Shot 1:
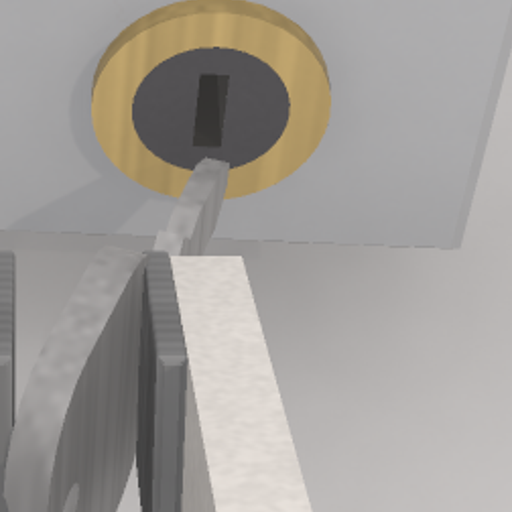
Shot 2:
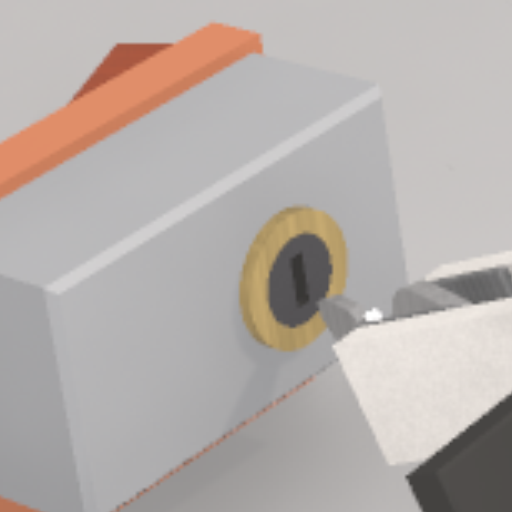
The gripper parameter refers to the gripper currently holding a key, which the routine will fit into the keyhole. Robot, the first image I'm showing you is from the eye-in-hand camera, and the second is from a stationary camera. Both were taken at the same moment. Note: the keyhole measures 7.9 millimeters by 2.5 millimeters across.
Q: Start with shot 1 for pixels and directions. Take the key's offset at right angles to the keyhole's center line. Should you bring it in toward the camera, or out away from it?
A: In toward the camera
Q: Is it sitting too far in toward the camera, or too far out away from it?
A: Too far out away from it
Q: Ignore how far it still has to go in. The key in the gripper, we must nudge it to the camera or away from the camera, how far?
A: To the camera, 3.7 mm.
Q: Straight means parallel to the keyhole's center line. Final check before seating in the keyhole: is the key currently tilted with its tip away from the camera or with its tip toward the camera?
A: It is tilted with its tip 8° away from the camera.
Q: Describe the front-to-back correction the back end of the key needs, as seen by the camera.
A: Leaning away from the camera
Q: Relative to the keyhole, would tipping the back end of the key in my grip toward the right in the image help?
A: Yes
